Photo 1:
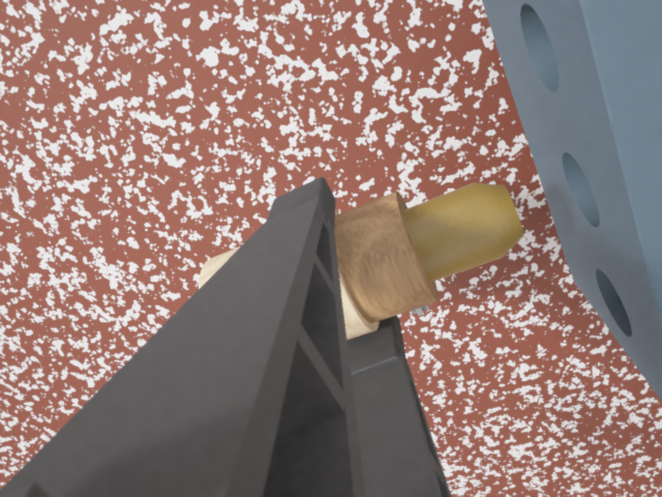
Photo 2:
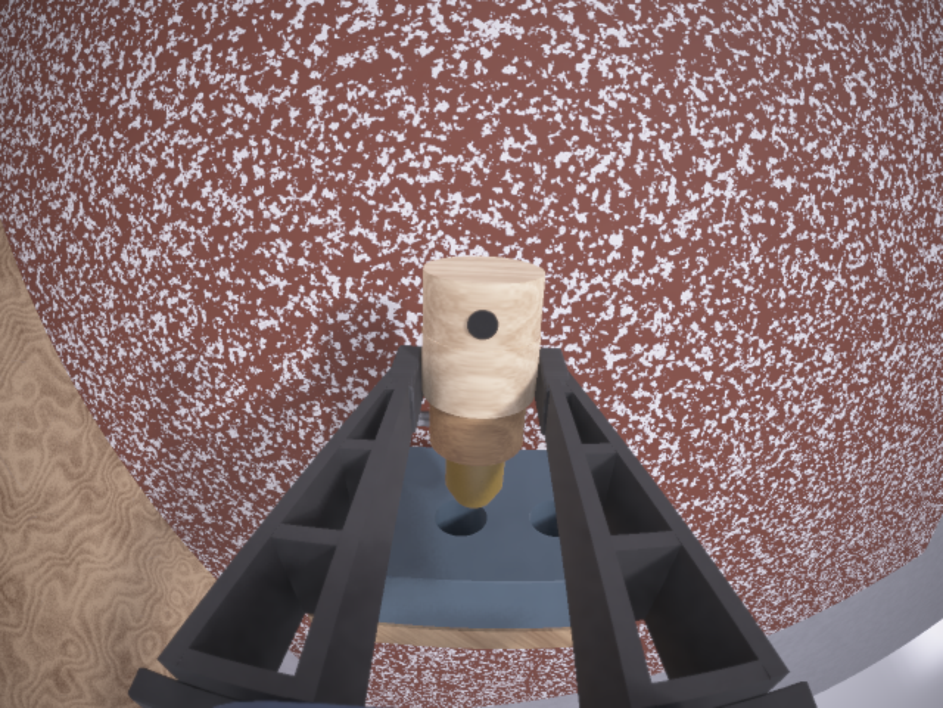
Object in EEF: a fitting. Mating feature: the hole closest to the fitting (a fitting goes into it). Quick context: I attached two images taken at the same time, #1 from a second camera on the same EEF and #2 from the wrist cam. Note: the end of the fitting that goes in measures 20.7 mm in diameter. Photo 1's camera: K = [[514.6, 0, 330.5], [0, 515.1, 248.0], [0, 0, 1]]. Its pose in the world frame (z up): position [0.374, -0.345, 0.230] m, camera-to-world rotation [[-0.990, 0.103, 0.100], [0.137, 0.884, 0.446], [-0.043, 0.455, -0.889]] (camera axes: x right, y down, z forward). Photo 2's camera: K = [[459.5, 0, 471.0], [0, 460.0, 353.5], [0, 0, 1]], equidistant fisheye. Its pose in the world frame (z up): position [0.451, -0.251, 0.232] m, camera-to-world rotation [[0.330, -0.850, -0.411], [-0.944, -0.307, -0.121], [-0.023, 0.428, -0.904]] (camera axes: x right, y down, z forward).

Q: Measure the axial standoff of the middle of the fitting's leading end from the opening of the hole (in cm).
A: 1.80 cm

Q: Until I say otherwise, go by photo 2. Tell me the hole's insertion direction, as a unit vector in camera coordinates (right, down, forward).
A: [-0.02, 0.90, 0.43]

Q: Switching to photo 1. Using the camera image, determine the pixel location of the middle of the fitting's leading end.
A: (513, 210)

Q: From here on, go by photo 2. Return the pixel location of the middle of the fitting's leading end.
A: (473, 495)

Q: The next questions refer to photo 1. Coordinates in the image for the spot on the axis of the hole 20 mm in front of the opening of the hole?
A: (505, 219)

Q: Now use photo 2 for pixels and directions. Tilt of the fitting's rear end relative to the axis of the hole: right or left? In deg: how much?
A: Right, 1°

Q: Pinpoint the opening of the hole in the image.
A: (460, 517)

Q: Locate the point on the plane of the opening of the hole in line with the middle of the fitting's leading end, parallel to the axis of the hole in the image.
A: (472, 528)

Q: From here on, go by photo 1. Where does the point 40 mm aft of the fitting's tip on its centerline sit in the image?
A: (369, 263)

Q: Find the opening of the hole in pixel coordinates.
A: (580, 189)

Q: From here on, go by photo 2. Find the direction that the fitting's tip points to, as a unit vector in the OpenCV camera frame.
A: [-0.04, 0.92, 0.40]

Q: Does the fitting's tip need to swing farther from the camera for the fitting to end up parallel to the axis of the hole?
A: Yes

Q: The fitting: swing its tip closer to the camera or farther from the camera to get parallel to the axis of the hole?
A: Farther

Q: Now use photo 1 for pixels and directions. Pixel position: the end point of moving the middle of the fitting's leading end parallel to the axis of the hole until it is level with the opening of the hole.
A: (584, 182)

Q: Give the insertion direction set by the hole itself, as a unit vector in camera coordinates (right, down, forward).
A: [0.90, -0.37, -0.23]

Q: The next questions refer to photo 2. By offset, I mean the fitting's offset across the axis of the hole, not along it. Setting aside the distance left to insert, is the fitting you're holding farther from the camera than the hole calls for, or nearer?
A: Nearer

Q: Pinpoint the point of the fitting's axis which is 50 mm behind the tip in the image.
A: (479, 374)

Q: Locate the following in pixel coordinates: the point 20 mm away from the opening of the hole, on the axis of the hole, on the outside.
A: (461, 480)
